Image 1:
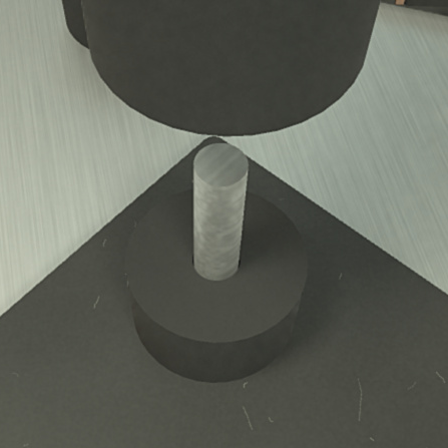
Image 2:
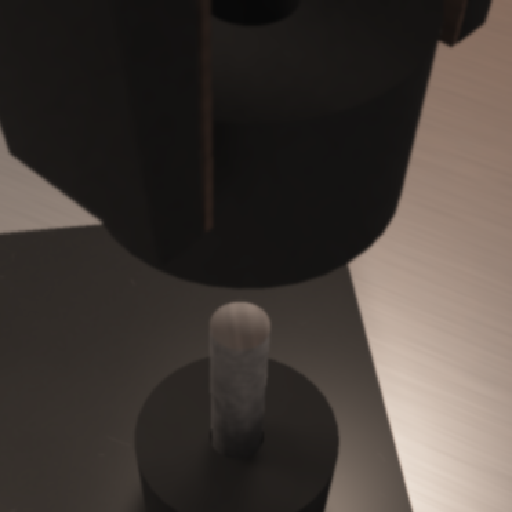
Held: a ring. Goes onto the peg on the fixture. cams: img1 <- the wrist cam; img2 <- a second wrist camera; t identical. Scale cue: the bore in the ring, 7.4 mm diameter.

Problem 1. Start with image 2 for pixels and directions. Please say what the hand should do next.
It's lined up and straight, so push it straight on.
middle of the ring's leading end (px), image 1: (227, 30)
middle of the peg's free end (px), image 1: (221, 164)
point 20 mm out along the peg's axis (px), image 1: (227, 38)
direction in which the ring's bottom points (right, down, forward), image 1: [0.00, 0.47, 0.88]
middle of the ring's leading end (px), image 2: (245, 172)
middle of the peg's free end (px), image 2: (240, 325)
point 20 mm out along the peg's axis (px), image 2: (244, 181)
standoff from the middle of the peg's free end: 21 mm
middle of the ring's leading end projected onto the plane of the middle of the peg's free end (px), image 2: (240, 325)
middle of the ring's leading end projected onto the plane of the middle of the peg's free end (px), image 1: (220, 164)
